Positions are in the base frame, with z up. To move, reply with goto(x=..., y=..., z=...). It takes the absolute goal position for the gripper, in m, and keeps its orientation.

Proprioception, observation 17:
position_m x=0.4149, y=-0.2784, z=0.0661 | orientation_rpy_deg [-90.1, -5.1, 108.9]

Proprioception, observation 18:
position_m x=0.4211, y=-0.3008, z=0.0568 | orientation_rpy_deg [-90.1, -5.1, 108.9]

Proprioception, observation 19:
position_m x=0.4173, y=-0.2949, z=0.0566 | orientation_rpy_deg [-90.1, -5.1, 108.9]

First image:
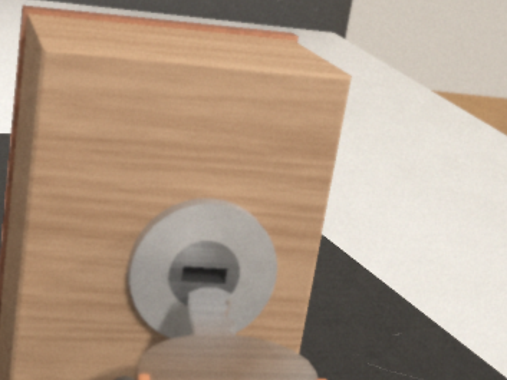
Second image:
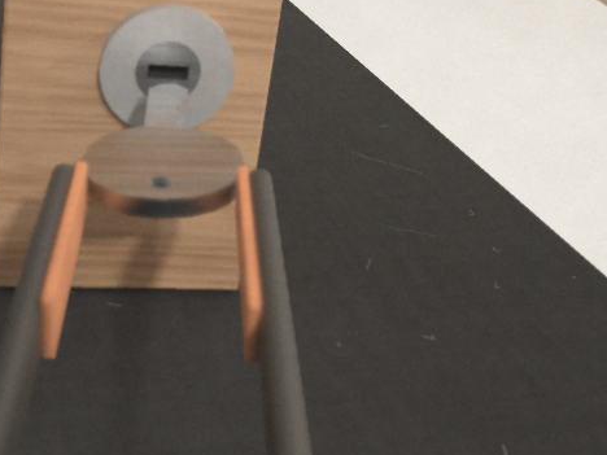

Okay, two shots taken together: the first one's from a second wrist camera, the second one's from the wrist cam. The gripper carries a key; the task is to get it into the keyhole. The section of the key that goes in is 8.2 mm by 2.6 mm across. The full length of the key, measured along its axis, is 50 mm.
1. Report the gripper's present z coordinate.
0.0566 m
